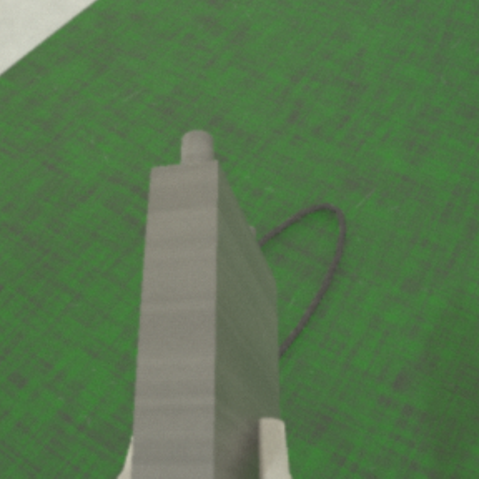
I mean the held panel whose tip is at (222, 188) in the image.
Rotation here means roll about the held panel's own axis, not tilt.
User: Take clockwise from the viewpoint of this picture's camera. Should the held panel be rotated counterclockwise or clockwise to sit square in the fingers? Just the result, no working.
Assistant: Clockwise

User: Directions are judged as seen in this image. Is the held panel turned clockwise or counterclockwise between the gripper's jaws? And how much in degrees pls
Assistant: Counterclockwise, 13°

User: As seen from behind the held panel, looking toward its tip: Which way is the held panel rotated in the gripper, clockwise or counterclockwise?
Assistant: Counterclockwise

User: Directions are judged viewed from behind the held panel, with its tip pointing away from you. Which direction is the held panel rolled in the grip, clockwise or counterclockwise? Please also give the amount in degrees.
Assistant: Counterclockwise, 13°
